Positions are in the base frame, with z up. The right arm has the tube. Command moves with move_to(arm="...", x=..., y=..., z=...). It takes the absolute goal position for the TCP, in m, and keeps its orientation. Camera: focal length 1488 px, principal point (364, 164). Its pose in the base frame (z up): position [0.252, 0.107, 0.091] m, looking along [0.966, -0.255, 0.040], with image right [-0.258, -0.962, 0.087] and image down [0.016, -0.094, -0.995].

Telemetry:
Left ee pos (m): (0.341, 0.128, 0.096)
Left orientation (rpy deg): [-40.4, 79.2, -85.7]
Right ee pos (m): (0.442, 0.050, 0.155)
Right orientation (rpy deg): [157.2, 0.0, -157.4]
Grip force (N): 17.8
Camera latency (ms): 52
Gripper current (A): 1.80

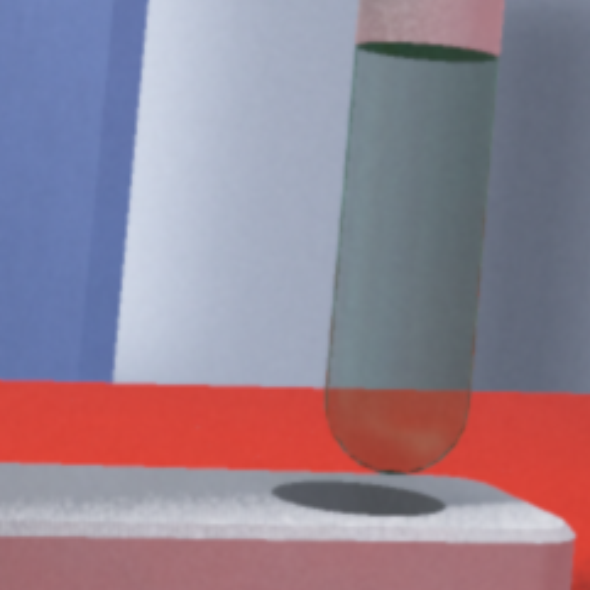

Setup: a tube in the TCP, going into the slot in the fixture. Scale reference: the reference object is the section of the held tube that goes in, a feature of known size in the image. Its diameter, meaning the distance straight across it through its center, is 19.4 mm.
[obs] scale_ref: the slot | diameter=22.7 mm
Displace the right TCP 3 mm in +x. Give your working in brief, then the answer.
Now at (0.442, 0.050, 0.155)
Move by (0.003, 0.000, 0.000)
x: 0.442 + 0.003 = 0.445
y: 0.050 + 0.000 = 0.050
z: 0.155 + 0.000 = 0.155
Answer: move_to(arm="right", x=0.445, y=0.050, z=0.155)
